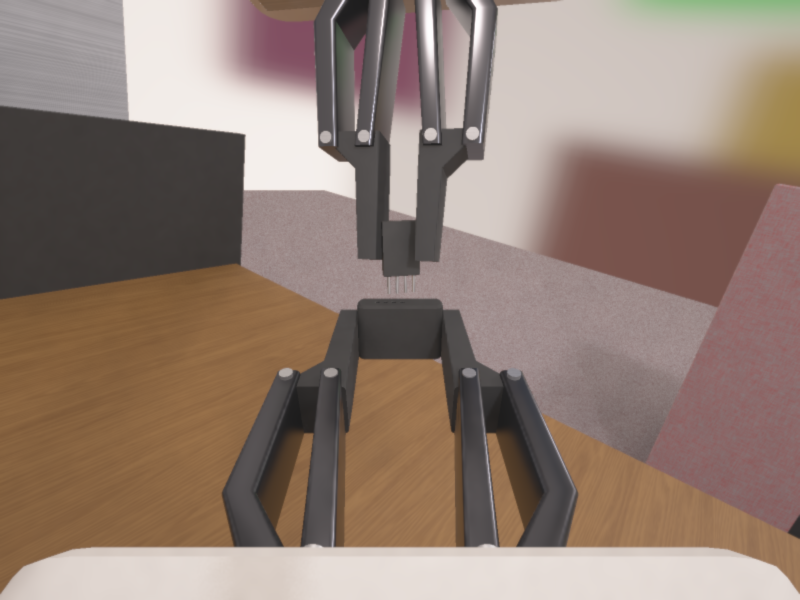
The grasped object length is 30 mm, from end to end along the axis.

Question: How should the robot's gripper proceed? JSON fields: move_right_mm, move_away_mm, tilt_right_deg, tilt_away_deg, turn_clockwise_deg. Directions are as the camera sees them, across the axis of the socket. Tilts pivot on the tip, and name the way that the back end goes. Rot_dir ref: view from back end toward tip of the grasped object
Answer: {"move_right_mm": -4.9, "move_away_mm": 0.1, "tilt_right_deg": 1, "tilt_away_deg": -5, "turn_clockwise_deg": 11}
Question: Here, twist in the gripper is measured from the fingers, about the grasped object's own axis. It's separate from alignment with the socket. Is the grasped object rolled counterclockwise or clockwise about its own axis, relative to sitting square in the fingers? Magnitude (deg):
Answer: counterclockwise, 21.8°
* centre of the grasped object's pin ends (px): (401,292)
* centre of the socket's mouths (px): (389,302)
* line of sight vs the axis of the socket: 69.2°
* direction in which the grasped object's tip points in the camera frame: [0.02, 0.96, 0.27]
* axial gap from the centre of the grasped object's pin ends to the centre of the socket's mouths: 4.2 mm
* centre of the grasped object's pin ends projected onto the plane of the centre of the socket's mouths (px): (401,302)
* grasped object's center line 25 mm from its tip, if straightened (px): (401,233)
